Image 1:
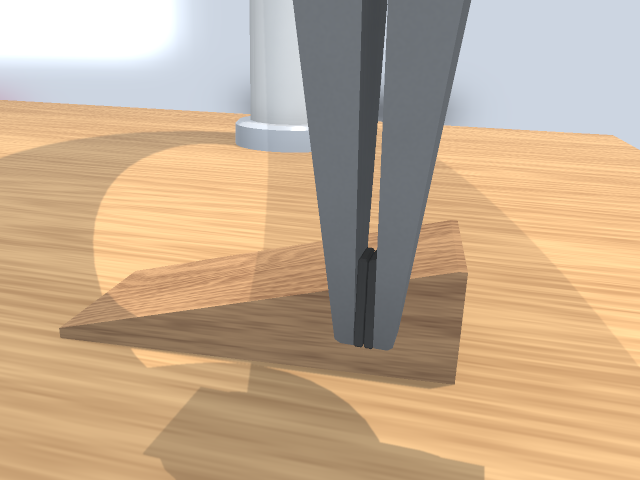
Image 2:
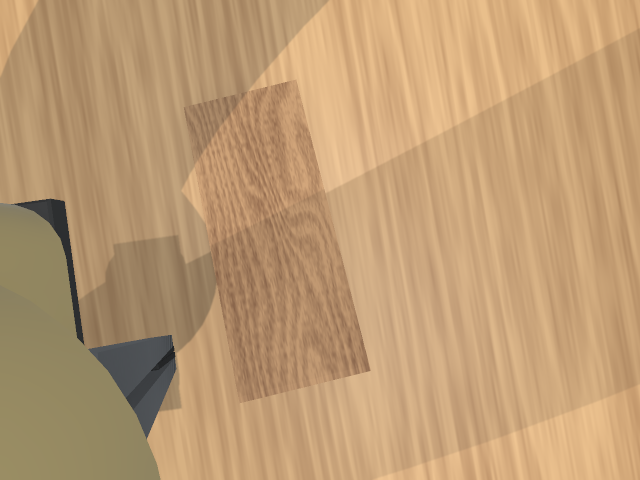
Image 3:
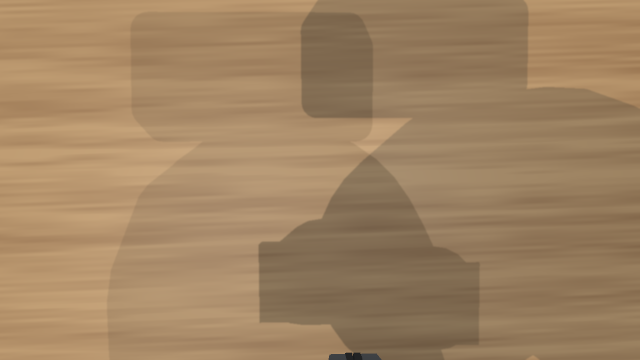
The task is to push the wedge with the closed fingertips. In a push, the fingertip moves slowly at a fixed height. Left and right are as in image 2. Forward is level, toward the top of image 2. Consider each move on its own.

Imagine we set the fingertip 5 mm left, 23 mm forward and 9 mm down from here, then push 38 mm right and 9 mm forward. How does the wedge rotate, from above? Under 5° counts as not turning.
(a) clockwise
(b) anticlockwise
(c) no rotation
a

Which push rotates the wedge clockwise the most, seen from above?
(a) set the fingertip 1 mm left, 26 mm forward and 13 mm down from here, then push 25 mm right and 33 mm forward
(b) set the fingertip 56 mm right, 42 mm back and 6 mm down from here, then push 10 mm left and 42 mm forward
(a)

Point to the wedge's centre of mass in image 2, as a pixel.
(281, 268)

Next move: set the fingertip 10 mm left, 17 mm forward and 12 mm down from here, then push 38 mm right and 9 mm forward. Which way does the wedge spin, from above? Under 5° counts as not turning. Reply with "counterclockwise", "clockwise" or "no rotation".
no rotation

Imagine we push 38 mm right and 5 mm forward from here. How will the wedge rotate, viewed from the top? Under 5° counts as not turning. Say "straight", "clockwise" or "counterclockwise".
counterclockwise

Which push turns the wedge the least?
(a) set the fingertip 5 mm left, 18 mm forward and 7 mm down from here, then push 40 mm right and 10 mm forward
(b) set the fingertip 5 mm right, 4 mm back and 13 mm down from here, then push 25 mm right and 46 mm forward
(a)

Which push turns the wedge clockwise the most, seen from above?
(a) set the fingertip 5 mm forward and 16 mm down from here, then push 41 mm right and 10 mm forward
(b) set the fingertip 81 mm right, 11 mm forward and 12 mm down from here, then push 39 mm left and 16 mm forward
(b)

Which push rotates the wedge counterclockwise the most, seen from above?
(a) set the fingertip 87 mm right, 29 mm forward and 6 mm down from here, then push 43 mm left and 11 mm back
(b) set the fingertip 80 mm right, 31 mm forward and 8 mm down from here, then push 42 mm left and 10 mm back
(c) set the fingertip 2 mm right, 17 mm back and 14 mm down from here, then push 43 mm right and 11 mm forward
(c)
